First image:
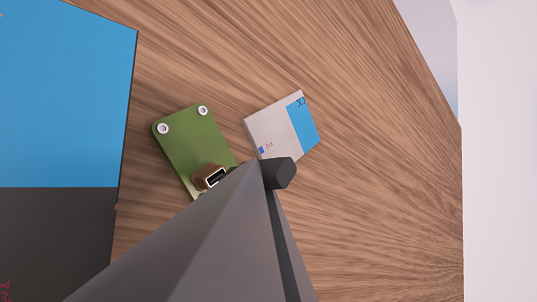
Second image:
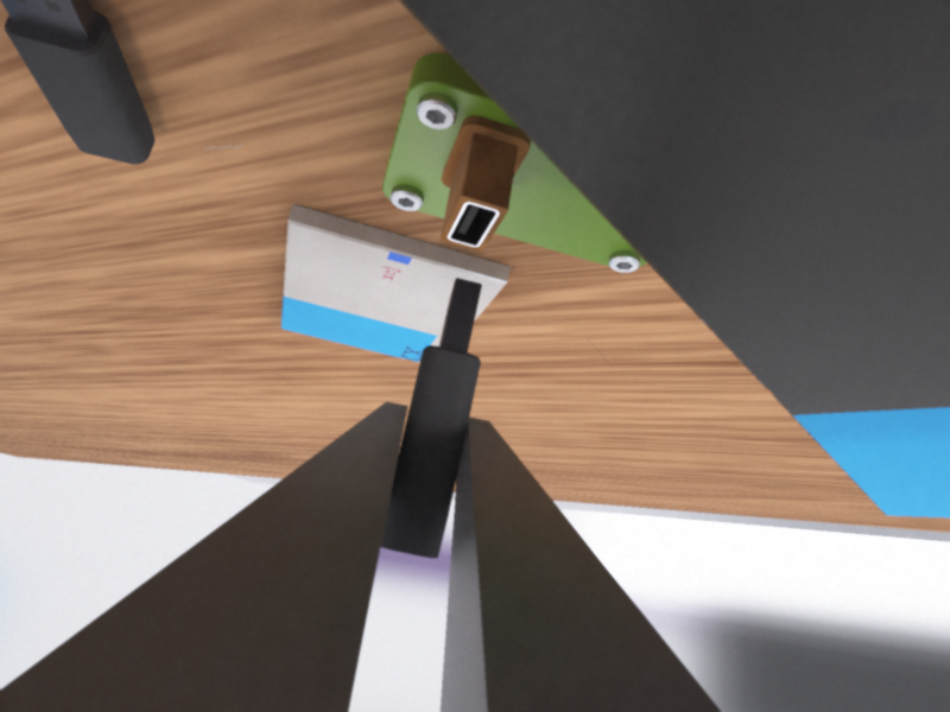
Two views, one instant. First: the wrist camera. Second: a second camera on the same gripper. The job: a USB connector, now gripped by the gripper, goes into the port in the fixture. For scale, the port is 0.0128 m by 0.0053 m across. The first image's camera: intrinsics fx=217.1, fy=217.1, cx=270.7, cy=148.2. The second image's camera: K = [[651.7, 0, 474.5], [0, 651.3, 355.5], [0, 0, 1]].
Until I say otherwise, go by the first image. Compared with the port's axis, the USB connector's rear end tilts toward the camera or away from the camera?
away
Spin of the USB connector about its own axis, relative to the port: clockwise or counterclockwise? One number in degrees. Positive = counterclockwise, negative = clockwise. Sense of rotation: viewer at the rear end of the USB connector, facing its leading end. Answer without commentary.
8
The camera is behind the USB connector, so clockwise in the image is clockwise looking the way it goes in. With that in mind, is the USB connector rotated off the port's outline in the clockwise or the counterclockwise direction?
It's rotated off in the counterclockwise direction.
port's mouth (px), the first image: (216, 177)
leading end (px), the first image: (226, 176)
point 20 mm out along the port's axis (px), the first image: (233, 178)
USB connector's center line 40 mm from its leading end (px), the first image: (281, 172)
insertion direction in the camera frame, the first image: [-0.64, 0.07, 0.76]
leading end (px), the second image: (465, 290)
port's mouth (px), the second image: (472, 225)
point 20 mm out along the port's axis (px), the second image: (454, 328)
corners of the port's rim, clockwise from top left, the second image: (467, 202), (497, 211), (476, 246), (449, 238)
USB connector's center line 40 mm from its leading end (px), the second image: (412, 527)
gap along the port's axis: 12.6 mm
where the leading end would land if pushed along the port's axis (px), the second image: (476, 227)
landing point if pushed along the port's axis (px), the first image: (216, 175)
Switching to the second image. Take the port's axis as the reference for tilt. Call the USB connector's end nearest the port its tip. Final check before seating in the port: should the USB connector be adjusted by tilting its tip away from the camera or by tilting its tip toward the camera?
It should be adjusted by tilting its tip 8° away from the camera.
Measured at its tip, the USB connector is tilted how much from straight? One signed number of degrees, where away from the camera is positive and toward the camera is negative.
-8°
